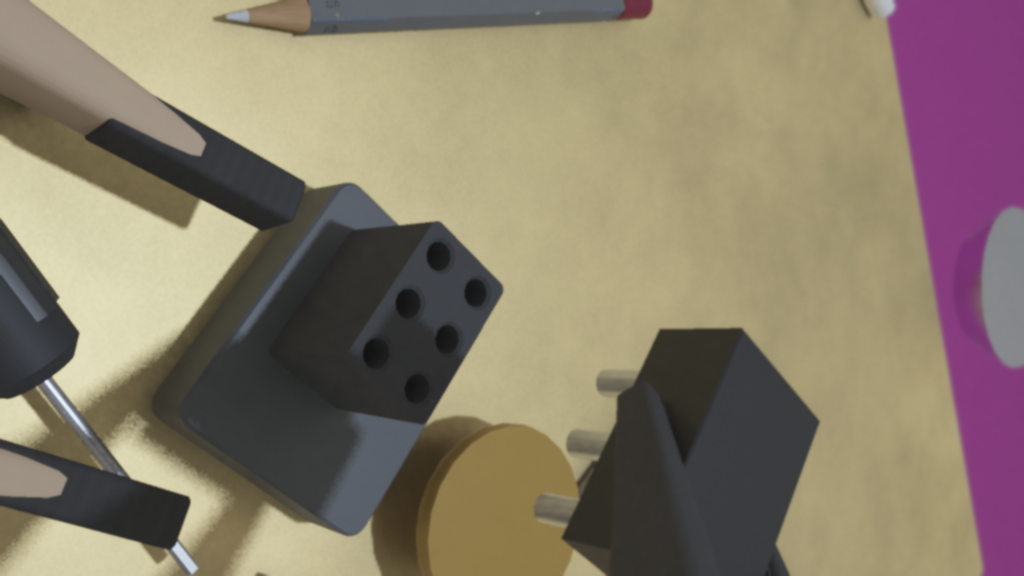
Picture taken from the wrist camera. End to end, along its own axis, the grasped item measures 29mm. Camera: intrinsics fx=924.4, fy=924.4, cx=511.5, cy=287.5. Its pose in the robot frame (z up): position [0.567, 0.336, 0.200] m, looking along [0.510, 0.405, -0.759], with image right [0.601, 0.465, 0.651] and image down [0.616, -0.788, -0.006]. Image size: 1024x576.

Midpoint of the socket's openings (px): [430, 321]
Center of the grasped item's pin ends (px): [597, 462]
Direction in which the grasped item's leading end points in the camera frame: [-0.65, 0.04, 0.76]
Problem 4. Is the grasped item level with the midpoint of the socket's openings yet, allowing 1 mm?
No
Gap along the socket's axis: 41.5 mm
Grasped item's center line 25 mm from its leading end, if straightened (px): [719, 485]
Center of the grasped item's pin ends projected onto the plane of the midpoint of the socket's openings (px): [449, 434]
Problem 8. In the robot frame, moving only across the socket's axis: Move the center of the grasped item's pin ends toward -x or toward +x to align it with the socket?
-x
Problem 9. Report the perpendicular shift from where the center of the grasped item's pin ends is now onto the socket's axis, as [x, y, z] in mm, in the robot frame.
[-17.7, 15.1, 0.0]
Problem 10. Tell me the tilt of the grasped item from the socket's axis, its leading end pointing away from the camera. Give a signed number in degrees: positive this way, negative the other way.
+0.6
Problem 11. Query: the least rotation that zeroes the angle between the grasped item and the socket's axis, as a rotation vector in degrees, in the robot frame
[2, 2, 0]
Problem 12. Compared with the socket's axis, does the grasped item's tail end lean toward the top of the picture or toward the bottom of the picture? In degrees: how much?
Up, 2.1°
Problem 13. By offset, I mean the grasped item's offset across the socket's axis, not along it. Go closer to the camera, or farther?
Closer.
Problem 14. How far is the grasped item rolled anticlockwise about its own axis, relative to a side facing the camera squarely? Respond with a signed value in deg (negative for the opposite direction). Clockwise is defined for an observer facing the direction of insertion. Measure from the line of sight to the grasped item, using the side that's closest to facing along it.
-25.7
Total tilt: 2.2°
